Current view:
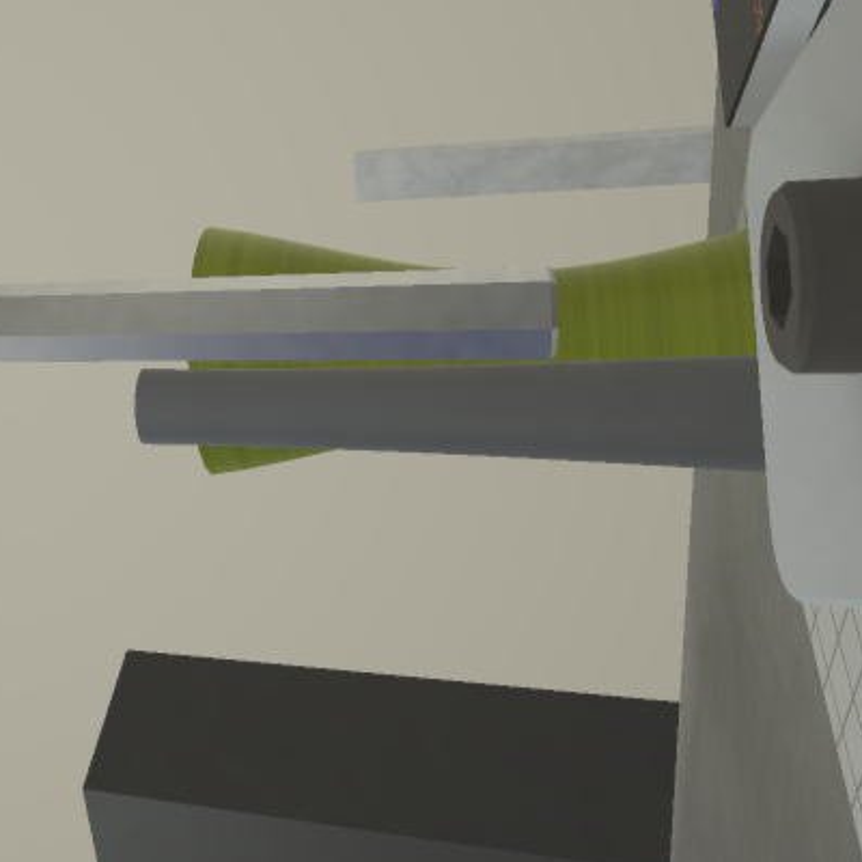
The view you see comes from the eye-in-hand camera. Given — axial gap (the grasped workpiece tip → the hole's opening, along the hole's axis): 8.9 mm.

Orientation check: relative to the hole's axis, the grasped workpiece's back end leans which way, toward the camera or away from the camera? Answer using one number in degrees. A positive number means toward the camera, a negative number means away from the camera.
0
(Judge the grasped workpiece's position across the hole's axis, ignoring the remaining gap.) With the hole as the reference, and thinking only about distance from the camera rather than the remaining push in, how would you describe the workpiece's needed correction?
Further from the camera
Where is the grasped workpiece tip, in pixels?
(555, 312)
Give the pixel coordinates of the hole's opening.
(778, 277)
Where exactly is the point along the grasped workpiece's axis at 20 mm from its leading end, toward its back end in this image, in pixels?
(117, 320)
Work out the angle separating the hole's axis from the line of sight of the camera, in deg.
79°
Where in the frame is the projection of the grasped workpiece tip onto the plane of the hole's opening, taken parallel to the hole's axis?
(796, 307)
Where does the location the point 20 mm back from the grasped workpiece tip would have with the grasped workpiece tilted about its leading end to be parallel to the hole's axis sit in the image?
(117, 320)
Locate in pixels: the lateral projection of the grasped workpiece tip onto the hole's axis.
(550, 283)
